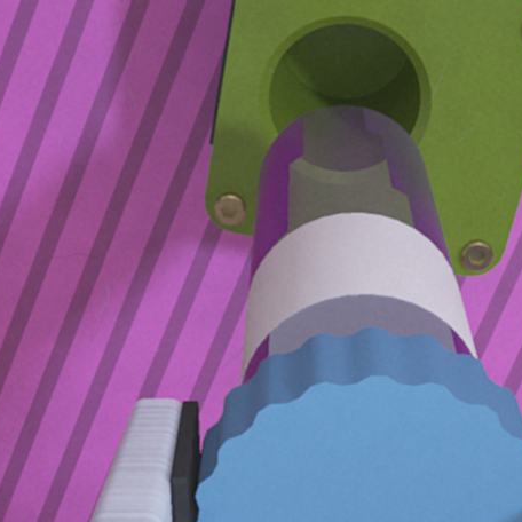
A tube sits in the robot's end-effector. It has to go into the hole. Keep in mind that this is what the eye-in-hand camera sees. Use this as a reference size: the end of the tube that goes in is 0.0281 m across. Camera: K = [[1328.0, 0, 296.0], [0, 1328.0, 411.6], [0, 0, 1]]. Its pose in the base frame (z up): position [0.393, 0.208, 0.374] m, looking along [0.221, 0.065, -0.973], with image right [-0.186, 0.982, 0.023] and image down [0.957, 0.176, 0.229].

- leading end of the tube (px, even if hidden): [342, 187]
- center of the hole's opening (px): [344, 103]
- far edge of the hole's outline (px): [342, 175]
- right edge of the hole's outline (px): [421, 104]
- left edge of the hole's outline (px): [268, 102]
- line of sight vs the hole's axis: 19°
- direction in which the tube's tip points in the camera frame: [0.00, -0.47, 0.88]
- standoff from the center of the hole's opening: 42.8 mm
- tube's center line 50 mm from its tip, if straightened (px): [339, 330]
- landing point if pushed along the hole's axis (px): [344, 102]
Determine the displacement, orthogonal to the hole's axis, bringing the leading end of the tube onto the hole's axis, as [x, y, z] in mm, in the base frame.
[0.1, 0.0, -0.1]
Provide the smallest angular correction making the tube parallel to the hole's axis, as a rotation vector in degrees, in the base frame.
[1, 4, 0]
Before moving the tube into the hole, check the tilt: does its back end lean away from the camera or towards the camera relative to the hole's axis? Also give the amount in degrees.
towards, 4°
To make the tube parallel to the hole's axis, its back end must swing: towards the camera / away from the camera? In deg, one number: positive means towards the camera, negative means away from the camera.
-4
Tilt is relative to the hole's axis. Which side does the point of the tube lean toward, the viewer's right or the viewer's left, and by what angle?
The viewer's left, 2°
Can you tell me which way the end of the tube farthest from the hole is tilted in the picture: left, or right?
Right
